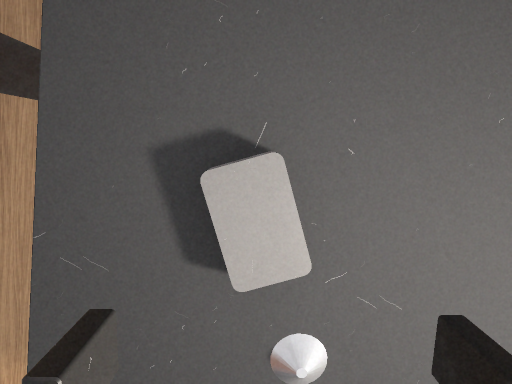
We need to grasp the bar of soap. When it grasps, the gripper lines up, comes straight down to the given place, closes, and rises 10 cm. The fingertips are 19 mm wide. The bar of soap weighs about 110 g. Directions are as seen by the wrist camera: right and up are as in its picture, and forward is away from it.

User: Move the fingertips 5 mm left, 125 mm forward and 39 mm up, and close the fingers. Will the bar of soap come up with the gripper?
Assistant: Yes.

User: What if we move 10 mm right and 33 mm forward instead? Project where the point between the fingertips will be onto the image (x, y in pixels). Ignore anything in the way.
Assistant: (296, 306)

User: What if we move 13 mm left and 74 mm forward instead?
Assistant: (245, 279)
